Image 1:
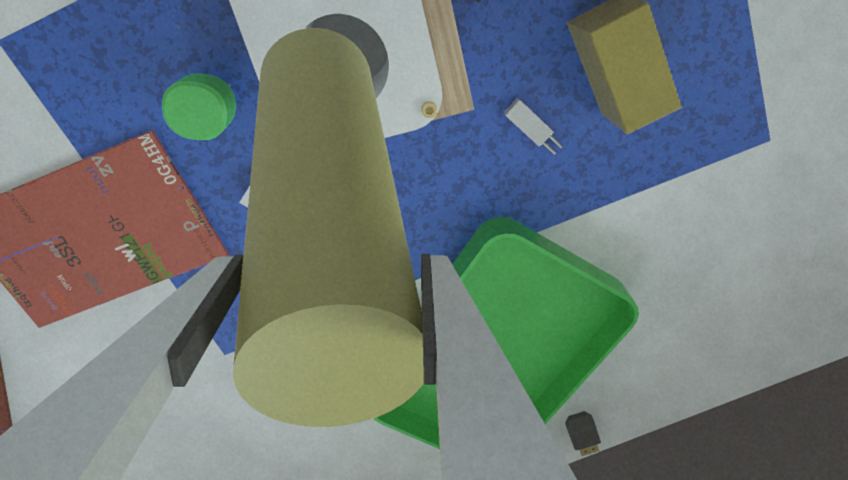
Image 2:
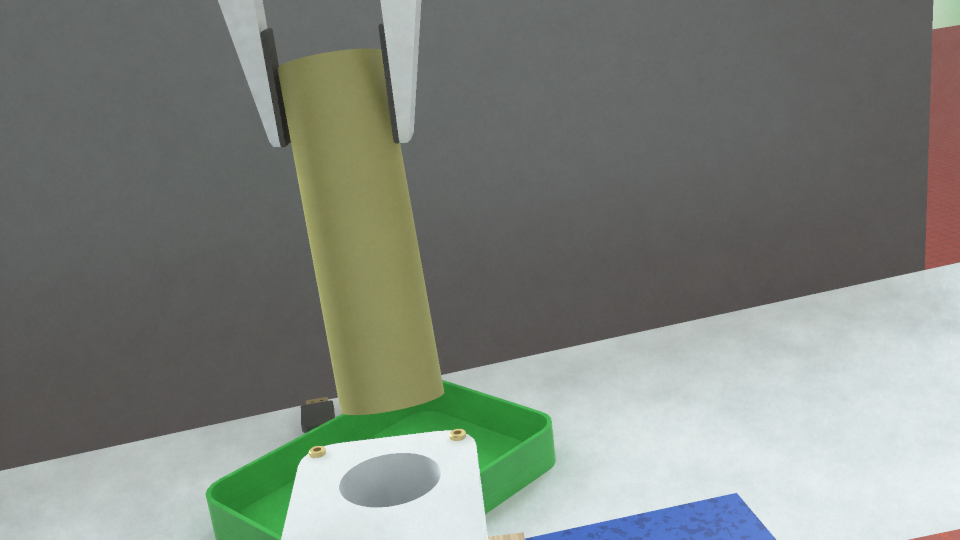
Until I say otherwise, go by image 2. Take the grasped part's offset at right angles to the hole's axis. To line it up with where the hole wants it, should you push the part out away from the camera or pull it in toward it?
Push out
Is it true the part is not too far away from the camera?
Yes
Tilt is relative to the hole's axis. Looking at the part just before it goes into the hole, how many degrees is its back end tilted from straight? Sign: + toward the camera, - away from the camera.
-16.1°
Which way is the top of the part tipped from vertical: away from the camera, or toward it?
away
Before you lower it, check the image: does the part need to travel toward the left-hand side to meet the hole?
Yes
